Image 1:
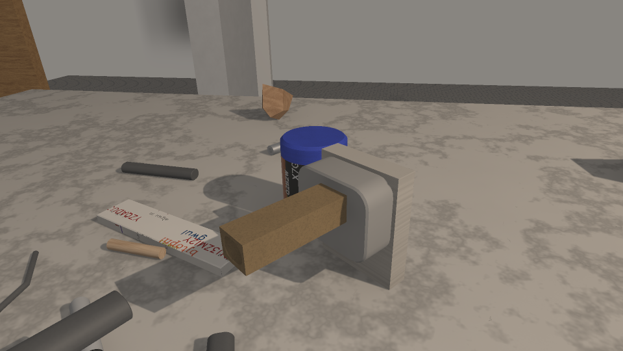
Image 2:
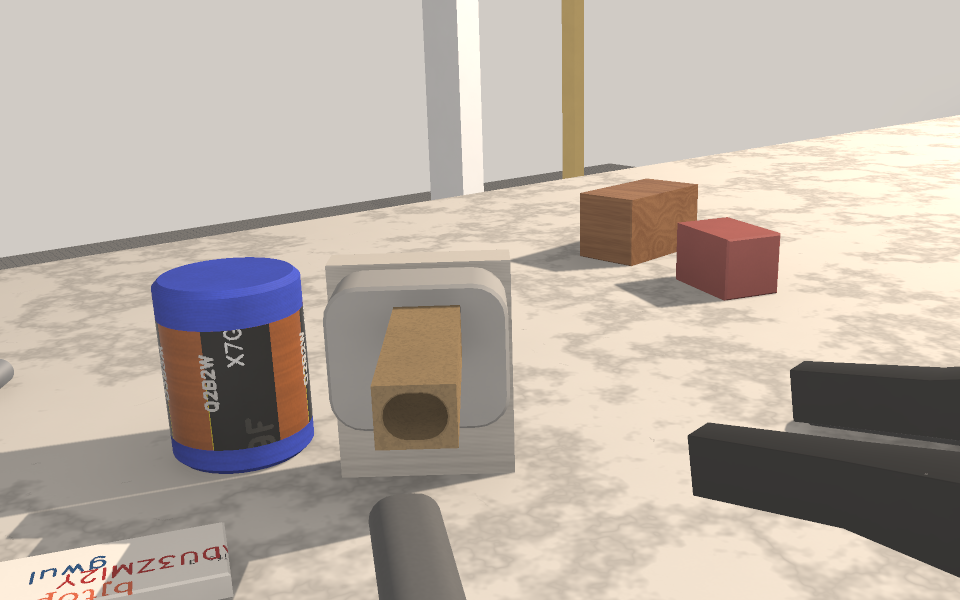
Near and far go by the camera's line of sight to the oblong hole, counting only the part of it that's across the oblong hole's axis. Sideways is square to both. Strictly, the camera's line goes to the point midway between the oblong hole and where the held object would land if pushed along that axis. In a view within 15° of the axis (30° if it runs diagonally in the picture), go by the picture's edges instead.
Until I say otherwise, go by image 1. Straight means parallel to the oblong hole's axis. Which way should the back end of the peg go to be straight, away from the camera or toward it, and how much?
Away from the camera, 8 degrees.
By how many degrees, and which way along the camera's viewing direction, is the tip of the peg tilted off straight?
8° away from the camera
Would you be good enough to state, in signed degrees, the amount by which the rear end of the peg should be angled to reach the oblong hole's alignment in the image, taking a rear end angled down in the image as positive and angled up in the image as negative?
-6°
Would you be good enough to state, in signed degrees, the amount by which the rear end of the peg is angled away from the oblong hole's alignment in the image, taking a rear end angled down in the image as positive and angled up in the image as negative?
+6°
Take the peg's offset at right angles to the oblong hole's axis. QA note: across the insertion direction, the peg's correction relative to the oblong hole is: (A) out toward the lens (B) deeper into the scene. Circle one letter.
B
